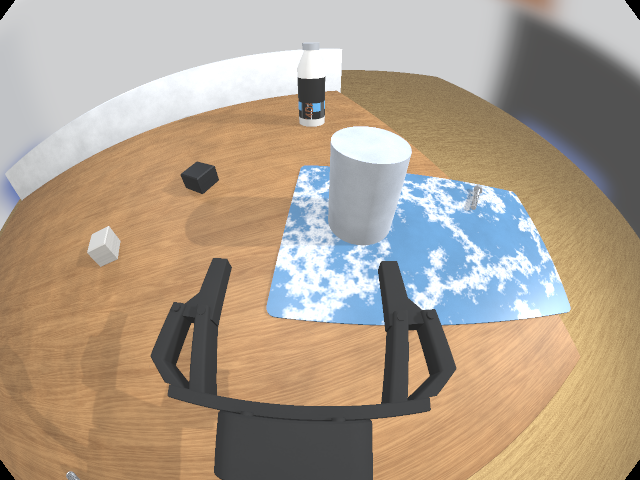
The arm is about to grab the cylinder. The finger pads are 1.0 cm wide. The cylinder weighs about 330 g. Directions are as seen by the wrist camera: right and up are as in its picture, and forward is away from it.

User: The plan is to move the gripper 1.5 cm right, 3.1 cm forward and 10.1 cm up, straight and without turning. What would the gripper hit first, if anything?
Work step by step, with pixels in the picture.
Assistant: Path of the gripper's tip: [302, 265] to [328, 118]
Height above the table: 8.2 cm to 12.3 cm
Nothing is in the way.
Answer: Nothing

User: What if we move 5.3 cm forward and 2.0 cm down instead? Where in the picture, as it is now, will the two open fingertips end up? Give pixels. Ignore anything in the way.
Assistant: [255, 282] and [361, 284]

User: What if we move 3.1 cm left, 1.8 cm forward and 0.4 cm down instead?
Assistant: [197, 266] and [321, 270]

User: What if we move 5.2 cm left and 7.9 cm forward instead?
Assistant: [209, 254] and [296, 256]

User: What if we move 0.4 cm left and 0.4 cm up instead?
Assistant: [223, 256] and [372, 259]
